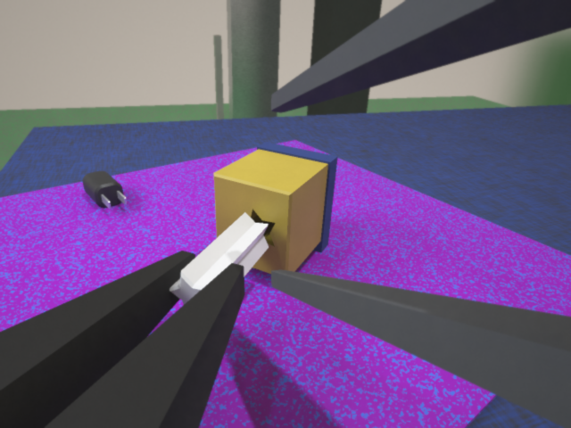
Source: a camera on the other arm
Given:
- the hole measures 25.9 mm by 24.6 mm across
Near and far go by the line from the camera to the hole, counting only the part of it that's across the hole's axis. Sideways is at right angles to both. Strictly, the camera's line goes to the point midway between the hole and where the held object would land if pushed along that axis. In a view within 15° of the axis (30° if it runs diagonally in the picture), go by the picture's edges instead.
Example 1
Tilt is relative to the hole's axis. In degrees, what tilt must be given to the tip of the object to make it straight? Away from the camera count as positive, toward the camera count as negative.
-3°
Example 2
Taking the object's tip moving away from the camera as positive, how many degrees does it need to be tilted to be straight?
-3°
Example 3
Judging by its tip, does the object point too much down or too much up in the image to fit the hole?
up
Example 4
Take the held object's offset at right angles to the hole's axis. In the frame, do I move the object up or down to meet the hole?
down
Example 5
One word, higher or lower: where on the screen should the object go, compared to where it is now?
lower
